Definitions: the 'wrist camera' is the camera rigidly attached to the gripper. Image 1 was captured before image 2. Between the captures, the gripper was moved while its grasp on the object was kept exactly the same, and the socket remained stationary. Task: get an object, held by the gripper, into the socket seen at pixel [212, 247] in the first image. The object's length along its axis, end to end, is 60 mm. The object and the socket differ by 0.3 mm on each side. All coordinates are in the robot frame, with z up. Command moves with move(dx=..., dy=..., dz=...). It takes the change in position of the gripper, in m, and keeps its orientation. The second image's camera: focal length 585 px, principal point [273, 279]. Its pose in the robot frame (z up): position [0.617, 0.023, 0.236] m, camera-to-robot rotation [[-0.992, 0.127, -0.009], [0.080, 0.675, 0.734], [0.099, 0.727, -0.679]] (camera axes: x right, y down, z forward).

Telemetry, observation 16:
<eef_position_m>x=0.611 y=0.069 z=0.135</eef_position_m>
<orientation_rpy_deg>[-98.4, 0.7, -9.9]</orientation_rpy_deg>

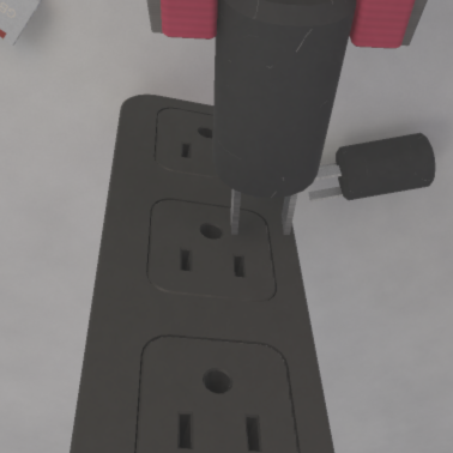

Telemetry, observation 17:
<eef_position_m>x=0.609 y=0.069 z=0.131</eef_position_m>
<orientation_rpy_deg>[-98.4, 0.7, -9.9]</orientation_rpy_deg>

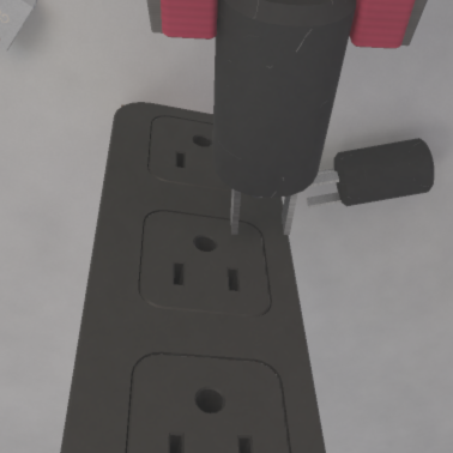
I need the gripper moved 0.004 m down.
move(dx=0.000, dy=0.000, dz=-0.004)
